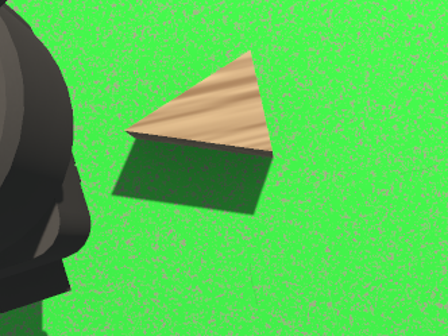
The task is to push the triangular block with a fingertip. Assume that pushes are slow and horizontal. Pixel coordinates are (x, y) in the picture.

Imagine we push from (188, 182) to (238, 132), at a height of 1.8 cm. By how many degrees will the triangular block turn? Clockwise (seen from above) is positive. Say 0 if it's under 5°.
-20
